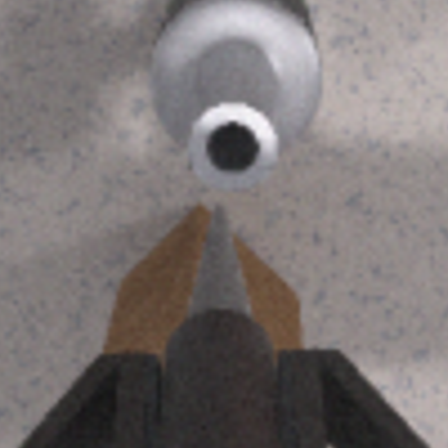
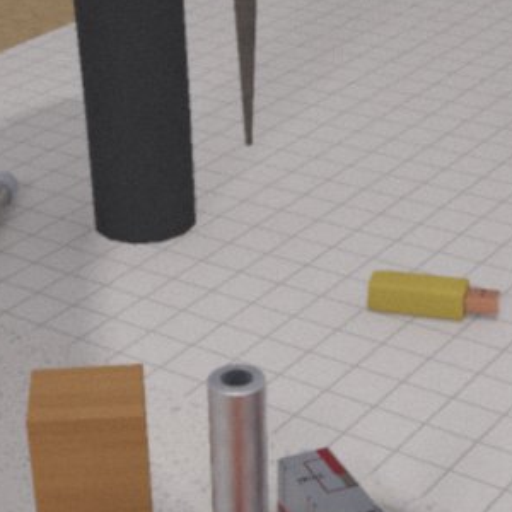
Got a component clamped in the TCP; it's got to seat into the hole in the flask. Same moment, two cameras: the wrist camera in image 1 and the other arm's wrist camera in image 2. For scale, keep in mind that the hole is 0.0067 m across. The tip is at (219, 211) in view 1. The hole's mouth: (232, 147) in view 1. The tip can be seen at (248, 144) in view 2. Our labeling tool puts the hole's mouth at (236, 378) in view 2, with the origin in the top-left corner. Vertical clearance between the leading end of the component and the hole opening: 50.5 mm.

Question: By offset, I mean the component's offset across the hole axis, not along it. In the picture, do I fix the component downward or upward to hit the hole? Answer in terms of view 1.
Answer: Fix it downward in the picture.

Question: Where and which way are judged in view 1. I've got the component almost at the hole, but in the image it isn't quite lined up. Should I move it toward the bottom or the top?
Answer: bottom

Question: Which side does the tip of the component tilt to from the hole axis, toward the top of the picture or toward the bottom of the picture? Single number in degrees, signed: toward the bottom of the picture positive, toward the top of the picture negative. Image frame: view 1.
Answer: 1
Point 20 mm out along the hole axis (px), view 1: (231, 182)
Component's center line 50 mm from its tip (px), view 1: (219, 367)
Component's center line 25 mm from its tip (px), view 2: (245, 10)
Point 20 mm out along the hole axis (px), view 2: (234, 289)
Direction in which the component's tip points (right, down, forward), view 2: [0.06, 0.85, 0.52]
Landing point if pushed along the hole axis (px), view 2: (254, 382)
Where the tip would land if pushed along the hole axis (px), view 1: (225, 117)

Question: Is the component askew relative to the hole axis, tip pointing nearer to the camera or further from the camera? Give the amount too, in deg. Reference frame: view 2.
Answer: Further, 1°
